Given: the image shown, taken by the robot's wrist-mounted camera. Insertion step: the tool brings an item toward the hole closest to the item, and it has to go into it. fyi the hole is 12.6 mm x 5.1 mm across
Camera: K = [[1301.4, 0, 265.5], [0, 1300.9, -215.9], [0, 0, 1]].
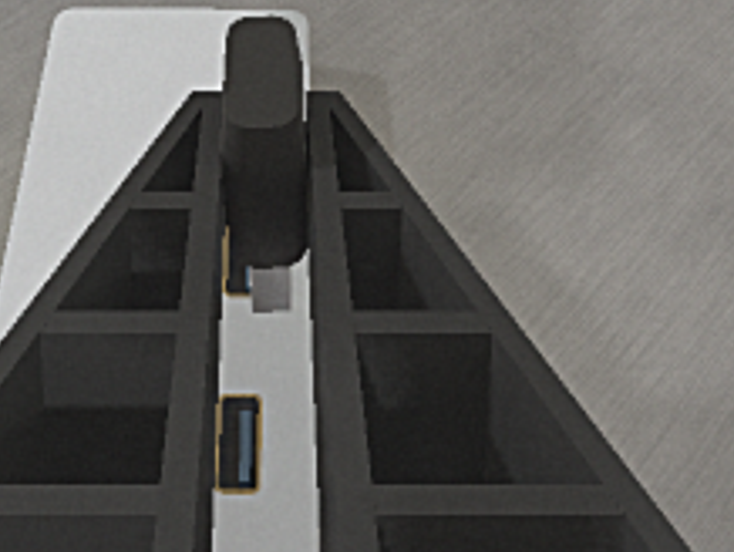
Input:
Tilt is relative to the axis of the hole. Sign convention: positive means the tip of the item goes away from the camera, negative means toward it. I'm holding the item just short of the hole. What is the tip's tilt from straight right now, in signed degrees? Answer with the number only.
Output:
2

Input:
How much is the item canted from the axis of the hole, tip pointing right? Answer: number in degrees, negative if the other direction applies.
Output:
2

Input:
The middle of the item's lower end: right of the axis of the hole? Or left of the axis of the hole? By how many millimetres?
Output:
Right, 4 mm

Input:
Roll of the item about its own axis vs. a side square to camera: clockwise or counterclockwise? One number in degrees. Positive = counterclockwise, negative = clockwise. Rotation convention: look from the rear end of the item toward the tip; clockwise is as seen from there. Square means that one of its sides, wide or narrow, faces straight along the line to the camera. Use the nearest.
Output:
-2
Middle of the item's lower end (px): (271, 266)
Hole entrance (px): (238, 442)
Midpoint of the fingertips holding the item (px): (265, 135)
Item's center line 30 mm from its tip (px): (262, 93)
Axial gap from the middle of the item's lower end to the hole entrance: 38 mm
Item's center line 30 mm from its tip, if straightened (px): (271, 86)
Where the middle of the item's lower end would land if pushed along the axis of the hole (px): (270, 445)
